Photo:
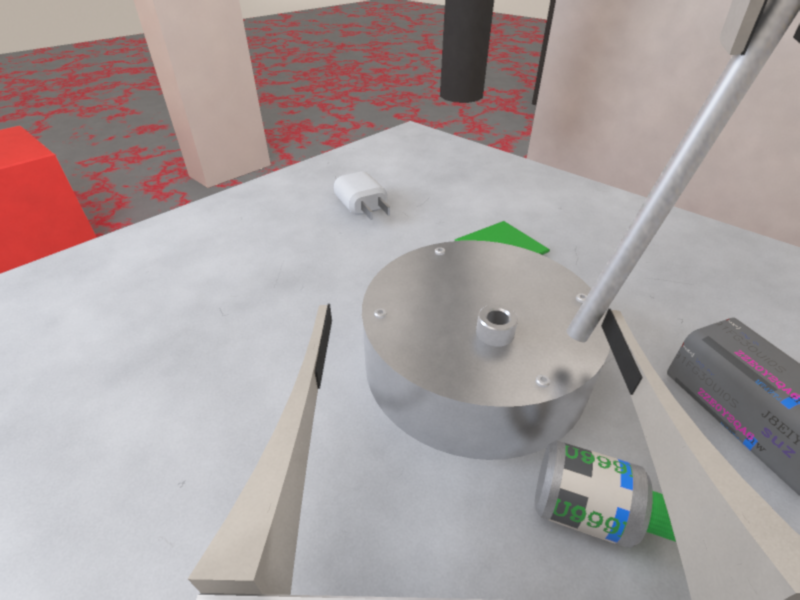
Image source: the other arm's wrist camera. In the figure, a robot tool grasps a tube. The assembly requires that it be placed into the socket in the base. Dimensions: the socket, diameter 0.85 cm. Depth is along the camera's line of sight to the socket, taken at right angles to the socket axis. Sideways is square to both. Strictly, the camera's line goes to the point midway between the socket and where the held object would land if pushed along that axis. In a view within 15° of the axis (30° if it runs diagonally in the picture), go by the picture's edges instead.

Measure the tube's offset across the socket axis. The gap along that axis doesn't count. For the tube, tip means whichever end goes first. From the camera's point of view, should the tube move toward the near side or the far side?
Toward the far side.
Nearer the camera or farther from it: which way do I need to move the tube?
Farther from it.
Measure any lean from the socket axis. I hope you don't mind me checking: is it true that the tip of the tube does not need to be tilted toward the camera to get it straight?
Yes
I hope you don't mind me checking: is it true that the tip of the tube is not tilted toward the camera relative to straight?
No
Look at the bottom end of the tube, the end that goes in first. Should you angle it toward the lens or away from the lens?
away
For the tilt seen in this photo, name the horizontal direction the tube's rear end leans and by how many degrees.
Right, 12.2°
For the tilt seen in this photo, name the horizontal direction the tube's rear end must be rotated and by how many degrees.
Left, 12.2°
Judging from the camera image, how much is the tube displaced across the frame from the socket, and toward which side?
28.6 mm toward the right
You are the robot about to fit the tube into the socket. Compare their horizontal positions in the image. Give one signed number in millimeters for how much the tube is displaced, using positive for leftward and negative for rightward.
-28.6 mm
